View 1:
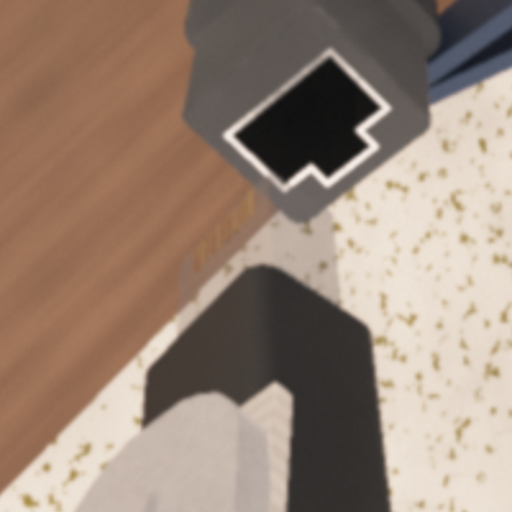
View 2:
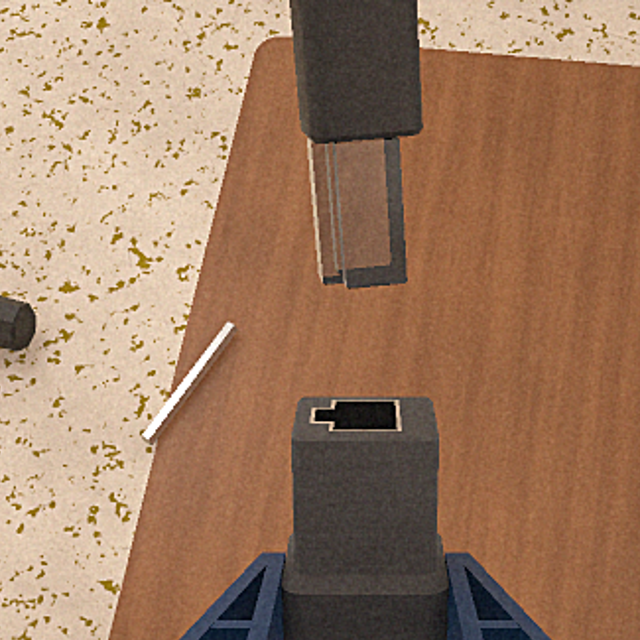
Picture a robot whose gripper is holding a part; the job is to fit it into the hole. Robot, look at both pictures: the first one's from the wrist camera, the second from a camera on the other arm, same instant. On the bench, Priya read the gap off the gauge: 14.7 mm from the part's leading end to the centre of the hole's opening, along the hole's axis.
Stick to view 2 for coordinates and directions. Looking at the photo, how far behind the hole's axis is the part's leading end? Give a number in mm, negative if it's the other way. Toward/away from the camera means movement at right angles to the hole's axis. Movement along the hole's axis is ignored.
5

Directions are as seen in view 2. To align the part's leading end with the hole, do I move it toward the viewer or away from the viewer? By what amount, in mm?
toward, 5 mm

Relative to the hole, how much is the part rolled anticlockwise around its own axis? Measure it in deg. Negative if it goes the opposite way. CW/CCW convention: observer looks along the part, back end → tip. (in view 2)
8

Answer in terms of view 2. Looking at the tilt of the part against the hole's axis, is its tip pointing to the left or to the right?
right
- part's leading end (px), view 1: (256, 236)
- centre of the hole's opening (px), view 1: (306, 121)
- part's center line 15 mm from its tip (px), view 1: (258, 353)
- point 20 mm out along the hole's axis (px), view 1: (299, 245)
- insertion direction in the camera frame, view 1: [0.00, -0.54, 0.84]
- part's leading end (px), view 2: (369, 276)
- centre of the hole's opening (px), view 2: (365, 415)
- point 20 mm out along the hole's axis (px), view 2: (365, 233)
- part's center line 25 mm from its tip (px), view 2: (353, 31)
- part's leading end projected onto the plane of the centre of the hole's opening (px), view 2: (369, 404)
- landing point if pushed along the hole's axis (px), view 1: (265, 147)
